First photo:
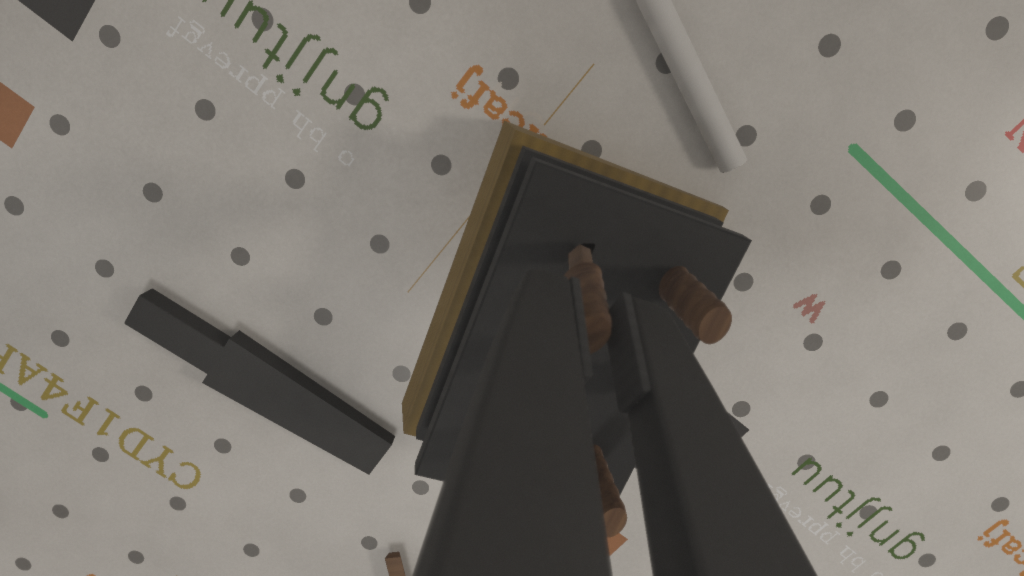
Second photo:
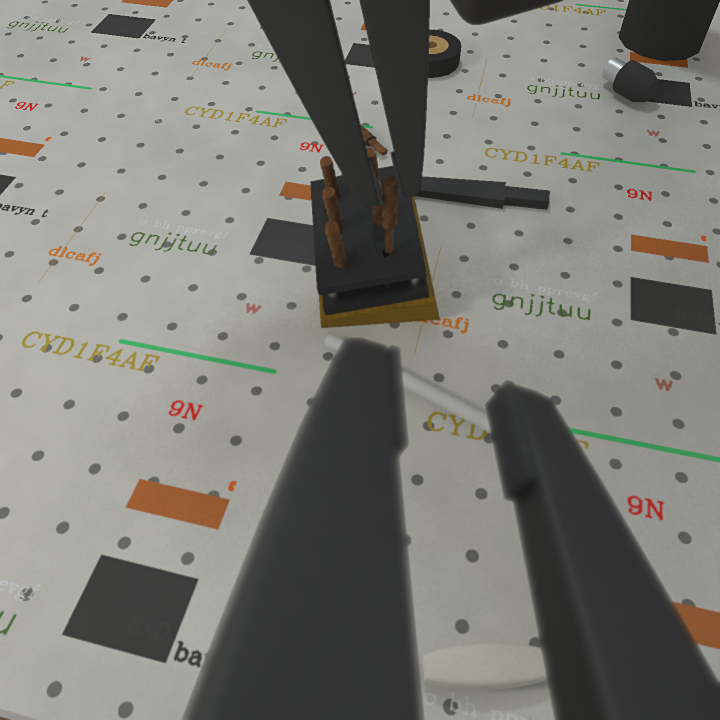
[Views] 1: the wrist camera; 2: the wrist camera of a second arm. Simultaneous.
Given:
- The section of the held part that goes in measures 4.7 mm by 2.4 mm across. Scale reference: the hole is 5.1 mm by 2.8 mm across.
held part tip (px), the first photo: [577, 253]
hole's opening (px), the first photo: [584, 253]
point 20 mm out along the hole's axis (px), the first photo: [611, 290]
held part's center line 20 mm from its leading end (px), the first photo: [582, 295]
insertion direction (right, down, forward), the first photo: [-0.12, -0.36, 0.92]
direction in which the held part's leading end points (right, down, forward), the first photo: [0.05, -0.40, 0.91]
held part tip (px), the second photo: [389, 249]
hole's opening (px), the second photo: [385, 253]
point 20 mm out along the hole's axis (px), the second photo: [379, 218]
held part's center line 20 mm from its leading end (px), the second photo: [389, 211]
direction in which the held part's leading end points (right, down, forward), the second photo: [0.02, 0.66, 0.75]
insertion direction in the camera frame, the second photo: [0.16, 0.57, 0.81]
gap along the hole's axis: 1.5 mm
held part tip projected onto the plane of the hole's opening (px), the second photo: [390, 252]
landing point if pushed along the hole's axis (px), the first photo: [576, 250]

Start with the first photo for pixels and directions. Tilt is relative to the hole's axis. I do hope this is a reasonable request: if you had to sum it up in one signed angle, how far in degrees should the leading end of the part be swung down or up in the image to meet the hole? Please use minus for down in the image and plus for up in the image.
-2°

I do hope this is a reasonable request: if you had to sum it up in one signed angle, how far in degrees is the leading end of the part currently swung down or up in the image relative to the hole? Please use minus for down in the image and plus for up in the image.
+2°

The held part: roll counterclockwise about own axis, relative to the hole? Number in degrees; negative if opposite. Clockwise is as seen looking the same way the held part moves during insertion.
-25

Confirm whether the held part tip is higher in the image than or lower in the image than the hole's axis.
higher

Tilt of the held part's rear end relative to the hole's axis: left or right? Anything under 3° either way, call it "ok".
left
